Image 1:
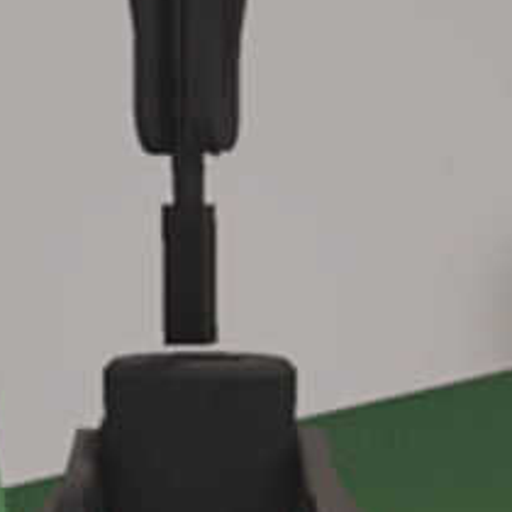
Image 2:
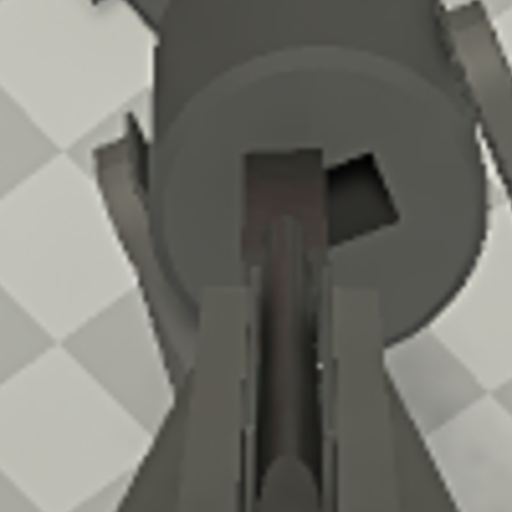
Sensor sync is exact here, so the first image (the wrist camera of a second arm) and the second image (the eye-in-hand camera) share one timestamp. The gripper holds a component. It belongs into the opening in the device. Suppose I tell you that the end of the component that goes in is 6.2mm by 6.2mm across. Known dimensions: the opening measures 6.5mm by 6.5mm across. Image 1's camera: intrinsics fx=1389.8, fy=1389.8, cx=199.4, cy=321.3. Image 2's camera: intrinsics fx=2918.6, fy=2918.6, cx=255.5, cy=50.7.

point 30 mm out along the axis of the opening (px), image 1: [218, 146]
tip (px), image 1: [190, 345]
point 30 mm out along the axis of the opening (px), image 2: [368, 368]
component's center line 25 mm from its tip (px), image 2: [287, 317]
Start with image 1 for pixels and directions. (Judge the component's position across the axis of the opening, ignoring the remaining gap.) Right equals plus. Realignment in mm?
3.9 mm
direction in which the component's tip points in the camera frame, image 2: [0.00, -0.33, 0.94]
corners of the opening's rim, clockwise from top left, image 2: [295, 180], [371, 151], [401, 220], [325, 249]
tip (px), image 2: [285, 185]
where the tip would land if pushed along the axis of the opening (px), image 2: [284, 177]
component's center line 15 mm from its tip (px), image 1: [189, 241]
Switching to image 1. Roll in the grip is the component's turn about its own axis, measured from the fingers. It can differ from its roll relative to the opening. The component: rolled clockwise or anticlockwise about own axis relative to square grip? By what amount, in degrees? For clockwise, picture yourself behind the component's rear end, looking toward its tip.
anticlockwise, 3.6°
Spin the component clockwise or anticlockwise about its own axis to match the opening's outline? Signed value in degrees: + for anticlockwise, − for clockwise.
19.0
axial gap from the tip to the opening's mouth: 1.6 mm
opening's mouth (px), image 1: [218, 358]
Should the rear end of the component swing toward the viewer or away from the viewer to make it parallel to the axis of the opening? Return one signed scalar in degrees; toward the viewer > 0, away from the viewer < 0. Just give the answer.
1.2
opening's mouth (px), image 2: [348, 200]
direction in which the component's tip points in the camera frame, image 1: [0.01, 1.00, 0.04]
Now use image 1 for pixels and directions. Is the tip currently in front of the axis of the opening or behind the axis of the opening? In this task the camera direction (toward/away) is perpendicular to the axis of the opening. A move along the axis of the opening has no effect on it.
behind
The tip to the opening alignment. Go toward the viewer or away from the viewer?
toward
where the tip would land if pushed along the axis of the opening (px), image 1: [190, 356]
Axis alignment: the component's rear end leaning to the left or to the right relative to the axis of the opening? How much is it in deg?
left, 0.7°
